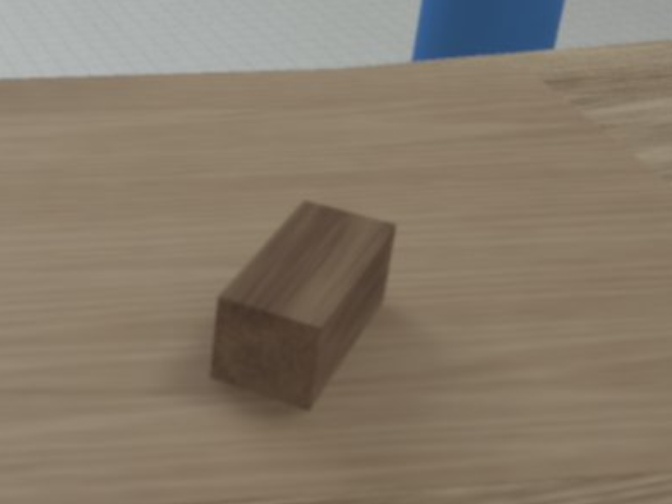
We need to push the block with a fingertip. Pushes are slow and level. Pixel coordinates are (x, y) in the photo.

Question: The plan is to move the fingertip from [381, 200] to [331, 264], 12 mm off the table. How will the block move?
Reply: It slides along with almost no turn.
